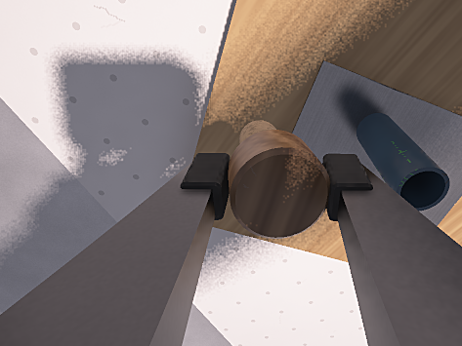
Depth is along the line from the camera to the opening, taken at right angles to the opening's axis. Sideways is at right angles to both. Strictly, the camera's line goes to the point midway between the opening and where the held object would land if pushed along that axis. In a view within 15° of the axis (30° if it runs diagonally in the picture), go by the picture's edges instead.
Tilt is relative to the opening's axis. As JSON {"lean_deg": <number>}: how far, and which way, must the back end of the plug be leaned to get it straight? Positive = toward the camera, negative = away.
{"lean_deg": -2.1}
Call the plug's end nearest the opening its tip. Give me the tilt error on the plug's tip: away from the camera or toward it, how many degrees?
Away from the camera, 2.1°
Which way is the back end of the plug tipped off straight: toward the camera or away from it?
The back end is tipped toward the camera.
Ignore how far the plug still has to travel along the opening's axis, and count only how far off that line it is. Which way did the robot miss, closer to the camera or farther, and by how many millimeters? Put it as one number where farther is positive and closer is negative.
-44.1 mm
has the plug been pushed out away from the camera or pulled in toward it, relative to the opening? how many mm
pulled in toward the camera, 44.1 mm
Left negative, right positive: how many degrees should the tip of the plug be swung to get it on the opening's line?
9.4°
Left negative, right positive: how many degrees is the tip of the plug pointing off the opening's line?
-9.4°
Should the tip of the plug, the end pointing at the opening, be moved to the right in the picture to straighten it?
Yes
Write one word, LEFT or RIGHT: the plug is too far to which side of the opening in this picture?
LEFT
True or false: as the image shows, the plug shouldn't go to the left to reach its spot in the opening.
True
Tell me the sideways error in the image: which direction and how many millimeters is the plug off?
Left, 39.5 mm
